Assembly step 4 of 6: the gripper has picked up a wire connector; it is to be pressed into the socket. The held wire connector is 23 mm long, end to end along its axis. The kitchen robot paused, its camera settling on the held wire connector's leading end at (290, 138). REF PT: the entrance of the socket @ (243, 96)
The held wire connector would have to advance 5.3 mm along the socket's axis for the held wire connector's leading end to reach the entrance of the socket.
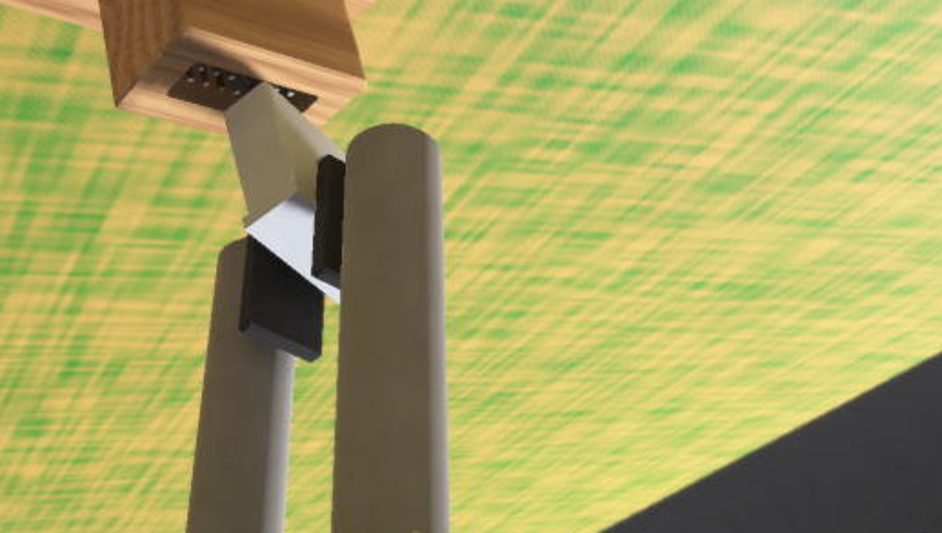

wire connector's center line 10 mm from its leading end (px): (304, 186)
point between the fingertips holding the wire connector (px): (322, 204)
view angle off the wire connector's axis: 40°
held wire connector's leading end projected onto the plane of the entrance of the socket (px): (282, 106)
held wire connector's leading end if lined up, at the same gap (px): (251, 128)

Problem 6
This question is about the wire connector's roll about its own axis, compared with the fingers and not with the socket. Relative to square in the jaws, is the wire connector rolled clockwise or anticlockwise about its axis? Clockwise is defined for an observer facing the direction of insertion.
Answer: clockwise

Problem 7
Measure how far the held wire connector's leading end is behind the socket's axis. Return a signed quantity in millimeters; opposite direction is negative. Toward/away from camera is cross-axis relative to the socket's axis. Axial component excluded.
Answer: 4

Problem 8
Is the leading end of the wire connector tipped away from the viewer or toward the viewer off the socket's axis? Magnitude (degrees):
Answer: away, 17°

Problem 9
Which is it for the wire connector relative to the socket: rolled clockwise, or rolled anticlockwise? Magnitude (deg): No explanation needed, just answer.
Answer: clockwise, 18°

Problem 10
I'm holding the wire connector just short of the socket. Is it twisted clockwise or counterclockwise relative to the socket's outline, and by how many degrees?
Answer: Clockwise, 18 degrees.
